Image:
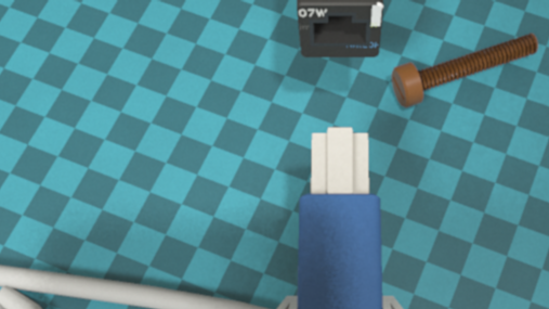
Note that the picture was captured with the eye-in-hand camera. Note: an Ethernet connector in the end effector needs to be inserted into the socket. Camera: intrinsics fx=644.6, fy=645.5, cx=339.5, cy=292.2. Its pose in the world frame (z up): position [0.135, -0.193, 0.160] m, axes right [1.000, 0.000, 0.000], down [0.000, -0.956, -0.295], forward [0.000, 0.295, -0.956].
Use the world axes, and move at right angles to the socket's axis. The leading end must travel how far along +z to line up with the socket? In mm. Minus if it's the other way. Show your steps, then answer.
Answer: Move right ≈ 0.0 mm, along [1.00, 0.00, 0.00]
Move to the far side ≈ 0.0 mm, along [0.00, 0.00, -1.00]
z: 0.0 × 0.0 + 0.0 × -1.0 = 0.0 mm
Answer: 0.0
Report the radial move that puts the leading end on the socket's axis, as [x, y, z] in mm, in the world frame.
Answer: [0.0, 0.0, 0.0]
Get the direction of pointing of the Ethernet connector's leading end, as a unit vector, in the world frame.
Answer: [0.00, 1.00, 0.00]
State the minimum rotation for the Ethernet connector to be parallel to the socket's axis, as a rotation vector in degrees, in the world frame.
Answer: [0, 0, 0]
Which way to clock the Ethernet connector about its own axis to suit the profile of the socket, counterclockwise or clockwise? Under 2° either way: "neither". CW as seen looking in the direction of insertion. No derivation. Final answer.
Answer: neither
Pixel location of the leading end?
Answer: [340, 140]
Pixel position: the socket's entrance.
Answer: [340, 33]
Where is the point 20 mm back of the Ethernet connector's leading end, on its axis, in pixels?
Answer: [340, 227]
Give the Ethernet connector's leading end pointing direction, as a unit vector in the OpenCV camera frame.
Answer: [0.00, -0.96, 0.29]
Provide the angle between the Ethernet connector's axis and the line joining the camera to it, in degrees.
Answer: 60
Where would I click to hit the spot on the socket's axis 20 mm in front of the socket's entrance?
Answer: [340, 110]
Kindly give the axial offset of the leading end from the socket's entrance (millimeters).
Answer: 27.5
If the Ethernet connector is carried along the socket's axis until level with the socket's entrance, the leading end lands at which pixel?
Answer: [340, 32]
